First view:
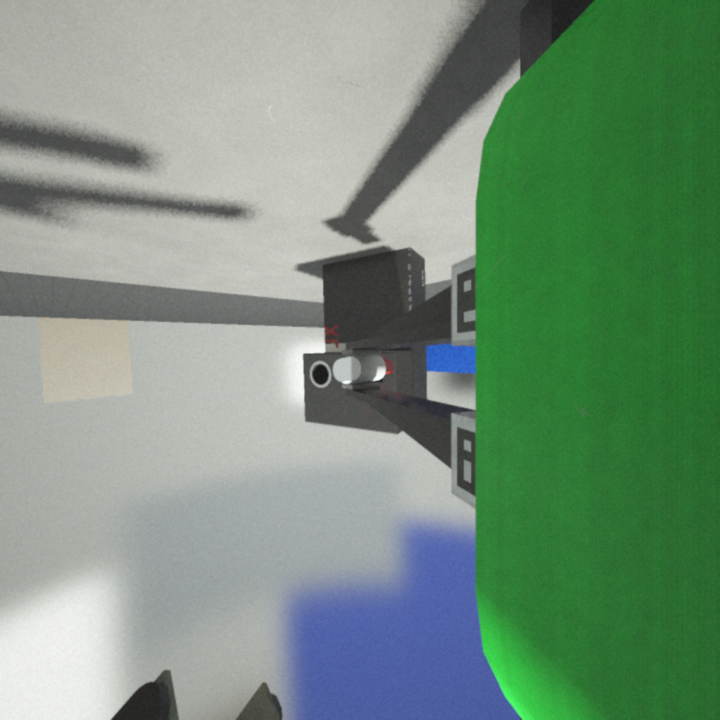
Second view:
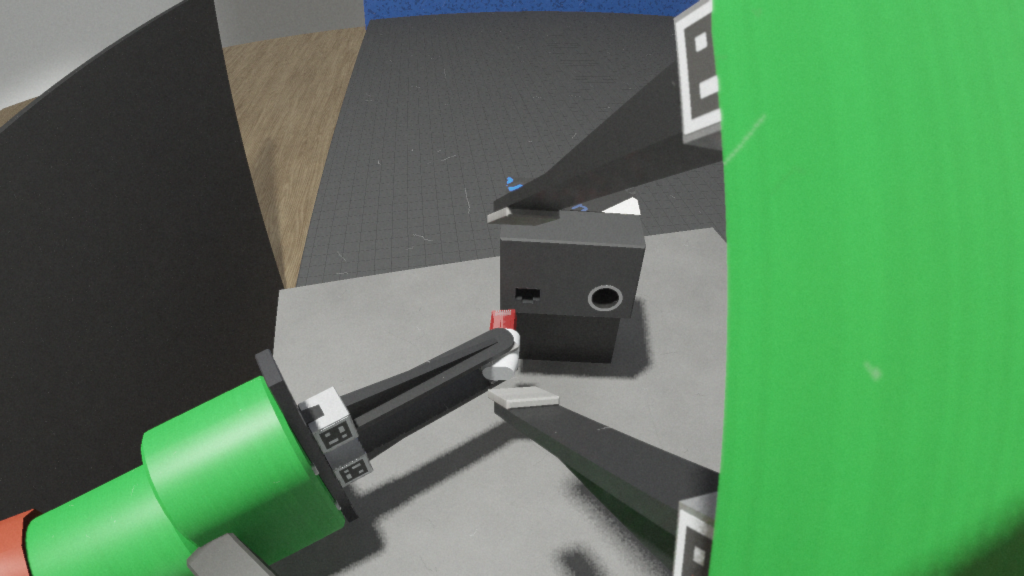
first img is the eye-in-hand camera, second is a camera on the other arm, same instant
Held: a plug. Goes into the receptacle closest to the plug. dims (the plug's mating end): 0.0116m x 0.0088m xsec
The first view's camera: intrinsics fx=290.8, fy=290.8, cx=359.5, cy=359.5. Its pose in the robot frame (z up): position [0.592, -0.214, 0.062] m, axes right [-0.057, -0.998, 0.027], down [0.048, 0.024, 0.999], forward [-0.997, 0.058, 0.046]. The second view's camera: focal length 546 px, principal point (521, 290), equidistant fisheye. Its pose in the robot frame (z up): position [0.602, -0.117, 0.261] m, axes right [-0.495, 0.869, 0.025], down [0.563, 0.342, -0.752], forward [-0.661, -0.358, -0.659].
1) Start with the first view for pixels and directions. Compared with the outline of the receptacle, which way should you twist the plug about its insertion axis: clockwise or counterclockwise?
Twist it clockwise.

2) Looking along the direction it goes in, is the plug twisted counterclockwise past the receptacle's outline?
Yes.

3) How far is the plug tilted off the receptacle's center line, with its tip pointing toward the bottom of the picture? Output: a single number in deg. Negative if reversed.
3

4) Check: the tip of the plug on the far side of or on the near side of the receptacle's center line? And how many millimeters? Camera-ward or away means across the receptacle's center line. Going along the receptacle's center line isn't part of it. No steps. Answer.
12 mm to the near side

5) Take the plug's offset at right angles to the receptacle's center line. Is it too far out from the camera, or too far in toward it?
Too far in toward the camera, 12 mm.
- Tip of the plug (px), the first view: (383, 367)
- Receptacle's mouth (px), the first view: (373, 376)
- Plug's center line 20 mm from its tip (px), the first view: (365, 368)
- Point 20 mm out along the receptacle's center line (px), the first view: (356, 379)
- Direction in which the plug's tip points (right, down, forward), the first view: [0.50, 0.00, 0.87]
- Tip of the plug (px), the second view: (504, 314)
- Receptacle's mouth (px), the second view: (527, 294)
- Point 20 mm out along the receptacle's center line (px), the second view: (525, 322)
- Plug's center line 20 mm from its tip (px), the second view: (501, 344)
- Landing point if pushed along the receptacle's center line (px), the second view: (505, 301)
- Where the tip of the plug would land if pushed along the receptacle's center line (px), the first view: (390, 366)
